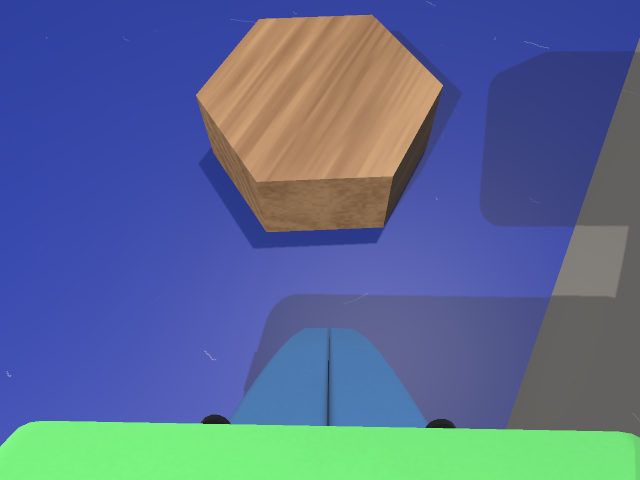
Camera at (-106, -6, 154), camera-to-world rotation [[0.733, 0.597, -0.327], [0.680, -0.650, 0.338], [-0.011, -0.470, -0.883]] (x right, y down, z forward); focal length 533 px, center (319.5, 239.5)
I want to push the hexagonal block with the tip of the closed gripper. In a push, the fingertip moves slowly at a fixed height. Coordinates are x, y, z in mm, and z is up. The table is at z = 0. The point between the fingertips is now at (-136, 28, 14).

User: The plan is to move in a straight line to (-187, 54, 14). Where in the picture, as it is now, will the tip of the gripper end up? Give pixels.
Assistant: (263, 173)

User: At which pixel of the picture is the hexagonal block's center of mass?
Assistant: (320, 121)

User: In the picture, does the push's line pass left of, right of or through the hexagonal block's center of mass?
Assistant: Left of it

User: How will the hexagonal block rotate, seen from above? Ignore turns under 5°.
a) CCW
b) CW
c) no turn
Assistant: b
